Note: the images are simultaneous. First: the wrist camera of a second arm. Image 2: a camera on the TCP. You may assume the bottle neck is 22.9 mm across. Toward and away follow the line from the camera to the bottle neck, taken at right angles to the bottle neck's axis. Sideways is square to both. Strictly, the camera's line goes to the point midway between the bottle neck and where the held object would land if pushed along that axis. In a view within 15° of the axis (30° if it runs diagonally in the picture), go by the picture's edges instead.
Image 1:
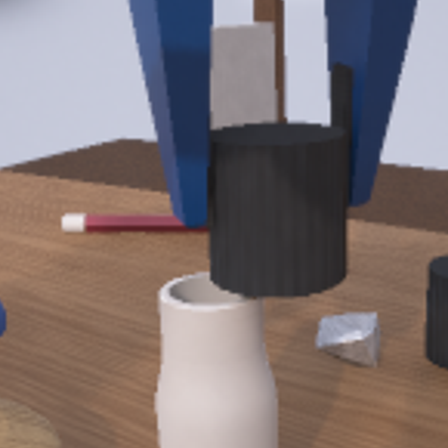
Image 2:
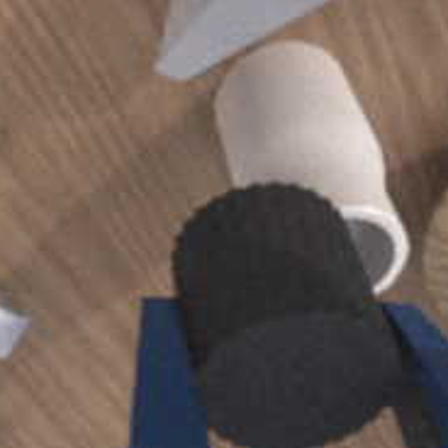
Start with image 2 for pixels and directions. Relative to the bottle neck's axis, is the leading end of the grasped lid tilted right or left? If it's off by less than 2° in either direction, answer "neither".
neither

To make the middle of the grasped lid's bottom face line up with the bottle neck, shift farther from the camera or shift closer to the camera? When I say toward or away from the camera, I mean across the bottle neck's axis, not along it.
Farther

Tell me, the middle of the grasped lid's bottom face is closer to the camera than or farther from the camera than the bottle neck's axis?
Closer

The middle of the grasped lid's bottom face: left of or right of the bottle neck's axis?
Left

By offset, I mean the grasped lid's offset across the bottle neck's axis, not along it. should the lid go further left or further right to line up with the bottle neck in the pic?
further right
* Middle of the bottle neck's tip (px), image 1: [210, 289]
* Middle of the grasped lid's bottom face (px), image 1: [278, 274]
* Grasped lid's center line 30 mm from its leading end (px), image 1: [275, 139]
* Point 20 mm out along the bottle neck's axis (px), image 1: [206, 199]
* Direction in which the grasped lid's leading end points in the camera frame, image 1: [0.03, 0.95, 0.31]
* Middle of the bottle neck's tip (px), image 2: [340, 261]
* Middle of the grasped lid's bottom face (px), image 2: [258, 254]
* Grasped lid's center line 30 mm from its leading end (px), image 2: [293, 380]
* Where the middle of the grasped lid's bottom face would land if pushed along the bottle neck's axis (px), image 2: [257, 248]
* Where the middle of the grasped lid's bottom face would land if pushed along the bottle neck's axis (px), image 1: [278, 282]

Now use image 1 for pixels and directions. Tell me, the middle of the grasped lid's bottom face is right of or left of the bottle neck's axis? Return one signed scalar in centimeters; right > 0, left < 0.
1.49

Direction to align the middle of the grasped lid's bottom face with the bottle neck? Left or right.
Left
